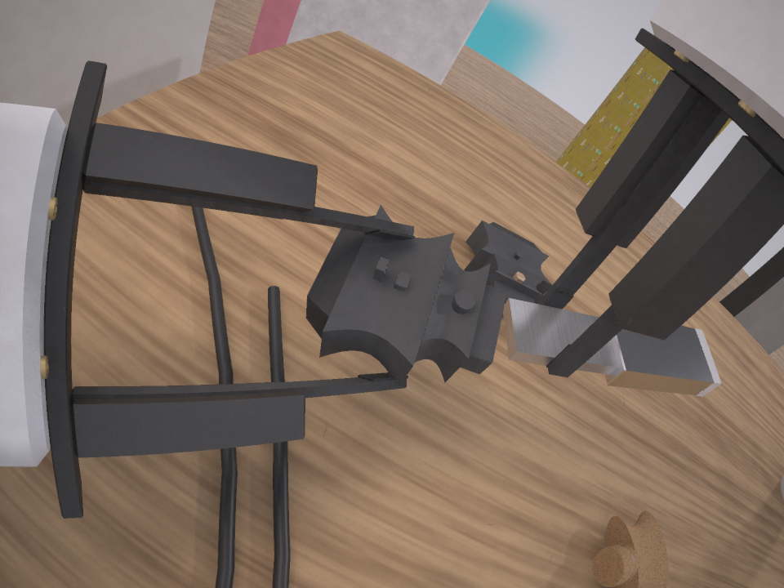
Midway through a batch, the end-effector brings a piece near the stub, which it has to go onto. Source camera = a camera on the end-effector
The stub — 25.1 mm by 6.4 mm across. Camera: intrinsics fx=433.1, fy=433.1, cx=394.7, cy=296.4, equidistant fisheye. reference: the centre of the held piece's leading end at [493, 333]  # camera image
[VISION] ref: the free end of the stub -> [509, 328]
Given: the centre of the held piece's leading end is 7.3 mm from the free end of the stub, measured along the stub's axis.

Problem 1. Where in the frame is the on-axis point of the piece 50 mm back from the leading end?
[368, 285]

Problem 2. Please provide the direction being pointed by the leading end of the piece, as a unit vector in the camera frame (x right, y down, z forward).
[0.93, 0.36, 0.02]

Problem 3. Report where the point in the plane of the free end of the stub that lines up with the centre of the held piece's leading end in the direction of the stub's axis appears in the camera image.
[511, 336]

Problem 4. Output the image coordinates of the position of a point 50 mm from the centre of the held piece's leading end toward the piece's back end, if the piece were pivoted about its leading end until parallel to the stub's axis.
[362, 309]

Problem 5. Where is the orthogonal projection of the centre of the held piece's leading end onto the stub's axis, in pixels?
[492, 325]

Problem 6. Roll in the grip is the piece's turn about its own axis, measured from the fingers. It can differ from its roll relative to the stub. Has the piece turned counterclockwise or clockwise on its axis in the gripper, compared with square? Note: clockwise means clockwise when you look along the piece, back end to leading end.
counterclockwise

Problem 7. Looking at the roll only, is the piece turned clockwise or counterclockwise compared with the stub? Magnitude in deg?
clockwise, 9°

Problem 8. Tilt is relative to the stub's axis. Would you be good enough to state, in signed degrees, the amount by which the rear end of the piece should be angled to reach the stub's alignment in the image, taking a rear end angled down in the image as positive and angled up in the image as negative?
+10°

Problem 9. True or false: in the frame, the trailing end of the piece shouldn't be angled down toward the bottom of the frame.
False

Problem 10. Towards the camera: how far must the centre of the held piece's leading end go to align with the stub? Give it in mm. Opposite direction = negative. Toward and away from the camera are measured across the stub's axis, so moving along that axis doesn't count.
-3

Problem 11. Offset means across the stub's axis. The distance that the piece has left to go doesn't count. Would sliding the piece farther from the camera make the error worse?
No

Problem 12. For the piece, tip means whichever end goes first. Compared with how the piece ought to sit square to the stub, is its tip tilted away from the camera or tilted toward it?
Toward it

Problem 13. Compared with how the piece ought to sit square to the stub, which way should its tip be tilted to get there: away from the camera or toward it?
Away from the camera

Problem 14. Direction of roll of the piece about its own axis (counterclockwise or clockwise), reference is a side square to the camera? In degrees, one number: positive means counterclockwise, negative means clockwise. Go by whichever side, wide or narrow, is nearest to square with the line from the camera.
32
